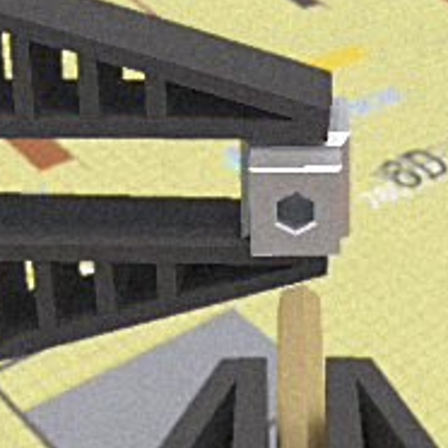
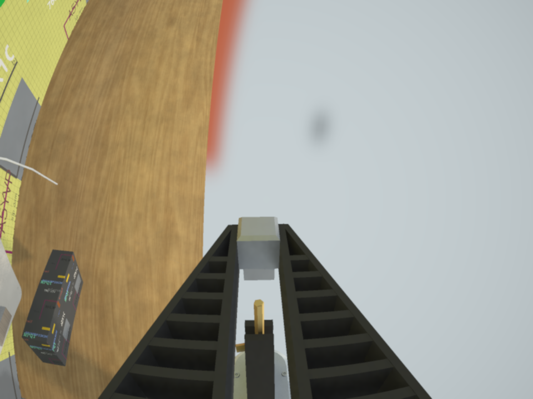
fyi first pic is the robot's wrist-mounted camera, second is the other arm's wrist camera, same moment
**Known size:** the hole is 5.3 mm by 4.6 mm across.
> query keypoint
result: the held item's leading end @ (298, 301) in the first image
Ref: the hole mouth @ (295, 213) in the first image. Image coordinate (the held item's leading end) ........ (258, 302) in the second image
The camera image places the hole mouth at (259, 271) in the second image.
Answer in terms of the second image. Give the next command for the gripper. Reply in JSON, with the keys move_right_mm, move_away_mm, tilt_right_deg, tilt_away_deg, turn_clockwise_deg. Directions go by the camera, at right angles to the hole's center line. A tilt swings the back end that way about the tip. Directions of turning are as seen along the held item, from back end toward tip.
{"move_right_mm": 0.4, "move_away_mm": -0.2, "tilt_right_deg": 0, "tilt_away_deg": 0, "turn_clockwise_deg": -12}
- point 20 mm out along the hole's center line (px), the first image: (296, 289)
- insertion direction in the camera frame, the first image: [-0.04, -0.45, 0.89]
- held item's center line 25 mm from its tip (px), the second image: (259, 330)
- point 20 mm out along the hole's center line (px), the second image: (259, 300)
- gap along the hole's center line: 22 mm
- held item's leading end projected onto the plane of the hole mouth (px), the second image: (257, 270)
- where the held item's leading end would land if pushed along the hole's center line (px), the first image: (297, 216)
